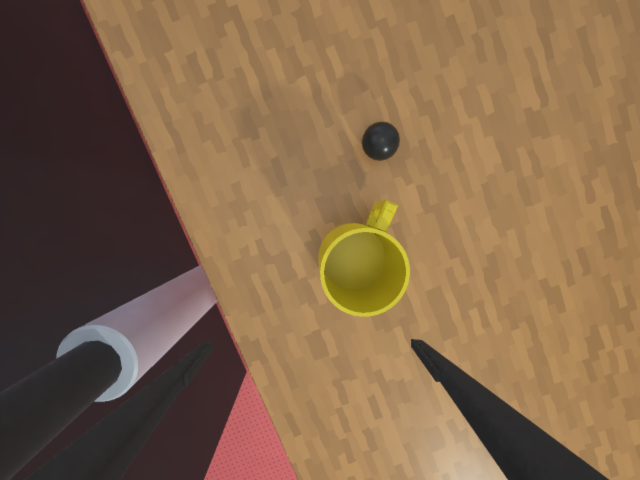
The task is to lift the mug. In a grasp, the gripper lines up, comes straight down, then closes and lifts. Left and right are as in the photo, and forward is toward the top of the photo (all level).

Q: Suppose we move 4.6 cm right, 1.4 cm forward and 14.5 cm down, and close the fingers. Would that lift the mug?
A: Yes.

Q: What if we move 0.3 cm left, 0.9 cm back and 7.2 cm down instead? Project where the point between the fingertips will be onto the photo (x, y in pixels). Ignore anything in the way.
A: (308, 311)

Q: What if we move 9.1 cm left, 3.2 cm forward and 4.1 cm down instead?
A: (159, 264)
